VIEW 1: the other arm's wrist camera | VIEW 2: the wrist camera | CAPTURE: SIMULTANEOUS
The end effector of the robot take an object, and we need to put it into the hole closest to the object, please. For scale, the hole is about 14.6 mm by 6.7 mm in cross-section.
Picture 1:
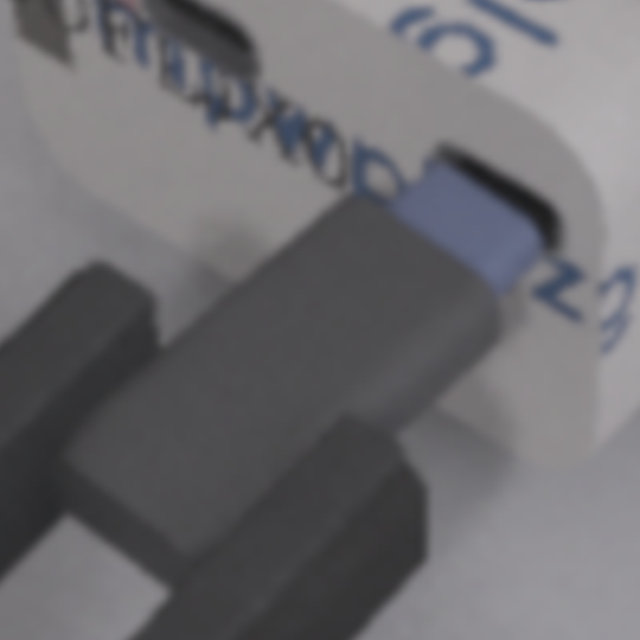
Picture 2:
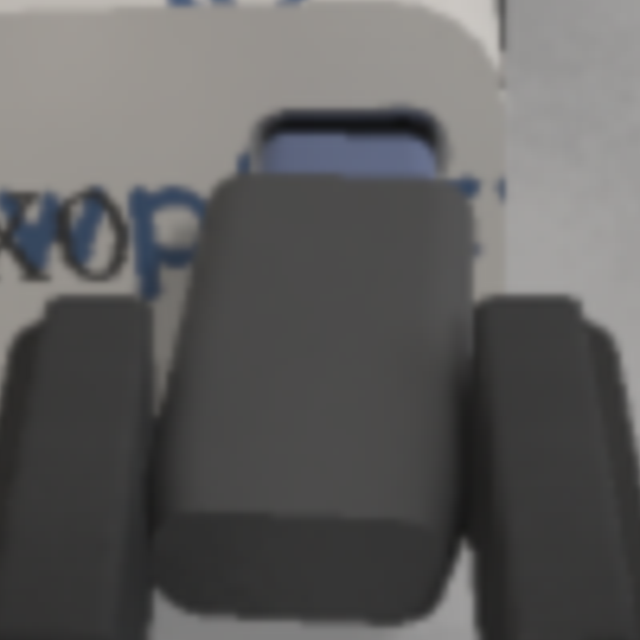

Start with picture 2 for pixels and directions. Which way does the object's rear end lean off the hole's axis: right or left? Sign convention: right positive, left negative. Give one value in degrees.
-2
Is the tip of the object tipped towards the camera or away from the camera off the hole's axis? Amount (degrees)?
away, 1 deg
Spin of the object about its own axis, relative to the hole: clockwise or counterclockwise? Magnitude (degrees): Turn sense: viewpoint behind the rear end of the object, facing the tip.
clockwise, 3 deg
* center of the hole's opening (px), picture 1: (498, 200)
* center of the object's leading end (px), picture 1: (485, 213)
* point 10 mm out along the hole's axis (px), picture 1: (433, 263)
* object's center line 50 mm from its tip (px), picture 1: (122, 529)
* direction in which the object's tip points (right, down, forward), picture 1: [0.66, -0.65, 0.37]
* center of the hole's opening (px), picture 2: (348, 154)
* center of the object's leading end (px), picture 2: (347, 167)
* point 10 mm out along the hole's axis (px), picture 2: (345, 218)
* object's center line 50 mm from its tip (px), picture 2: (298, 569)
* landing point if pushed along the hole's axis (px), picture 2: (348, 155)
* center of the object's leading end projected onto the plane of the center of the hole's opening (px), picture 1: (498, 201)
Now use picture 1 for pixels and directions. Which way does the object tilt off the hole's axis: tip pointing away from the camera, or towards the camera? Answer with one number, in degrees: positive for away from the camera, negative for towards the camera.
0
